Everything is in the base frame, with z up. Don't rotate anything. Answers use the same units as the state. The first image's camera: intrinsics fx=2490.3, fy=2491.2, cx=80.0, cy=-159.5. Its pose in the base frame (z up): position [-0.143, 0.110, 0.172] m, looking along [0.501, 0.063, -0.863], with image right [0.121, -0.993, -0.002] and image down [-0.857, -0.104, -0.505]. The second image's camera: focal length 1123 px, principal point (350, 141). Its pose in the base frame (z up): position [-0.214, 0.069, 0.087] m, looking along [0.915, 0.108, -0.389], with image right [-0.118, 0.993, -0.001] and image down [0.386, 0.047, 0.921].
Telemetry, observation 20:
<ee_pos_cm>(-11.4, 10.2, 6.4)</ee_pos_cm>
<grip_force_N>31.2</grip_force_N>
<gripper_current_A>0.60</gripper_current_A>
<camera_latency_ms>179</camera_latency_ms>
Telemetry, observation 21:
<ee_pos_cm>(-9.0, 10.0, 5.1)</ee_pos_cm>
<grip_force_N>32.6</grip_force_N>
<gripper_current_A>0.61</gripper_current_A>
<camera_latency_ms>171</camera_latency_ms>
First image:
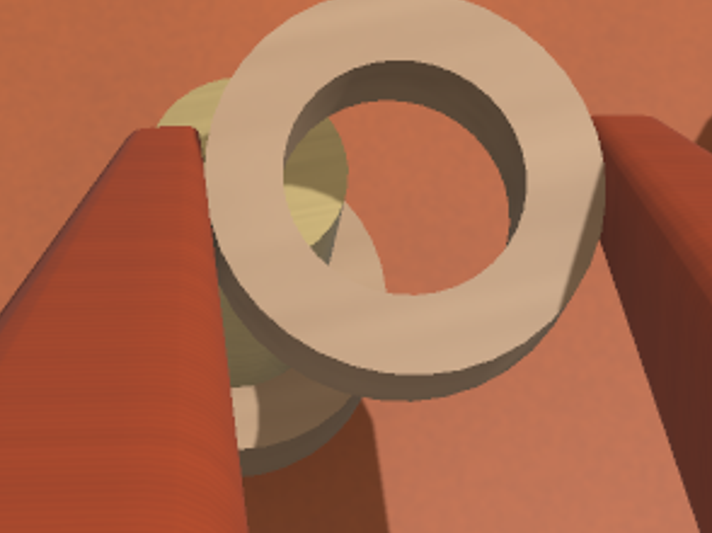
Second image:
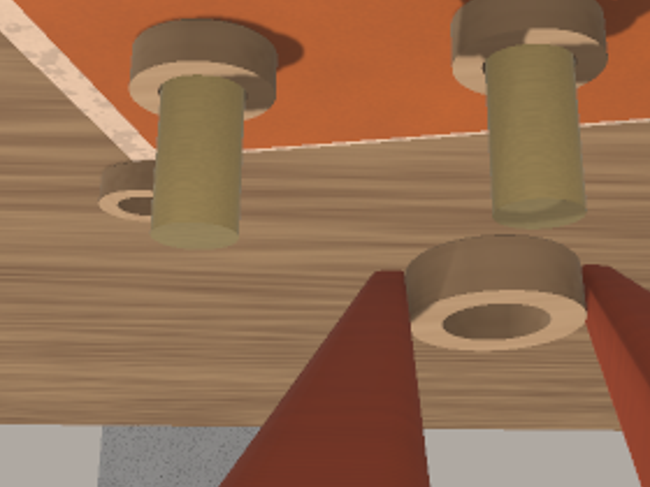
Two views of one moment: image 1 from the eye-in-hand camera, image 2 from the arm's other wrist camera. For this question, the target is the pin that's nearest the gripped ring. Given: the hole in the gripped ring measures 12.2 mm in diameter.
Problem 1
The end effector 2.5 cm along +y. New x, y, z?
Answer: (-9.0, 12.5, 5.1)
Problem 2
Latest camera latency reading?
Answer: 171 ms
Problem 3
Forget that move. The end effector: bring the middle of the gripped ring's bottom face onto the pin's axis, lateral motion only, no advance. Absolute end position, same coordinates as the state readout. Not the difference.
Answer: (-8.5, 10.8, 5.1)
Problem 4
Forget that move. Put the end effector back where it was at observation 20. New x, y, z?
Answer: (-11.4, 10.2, 6.4)
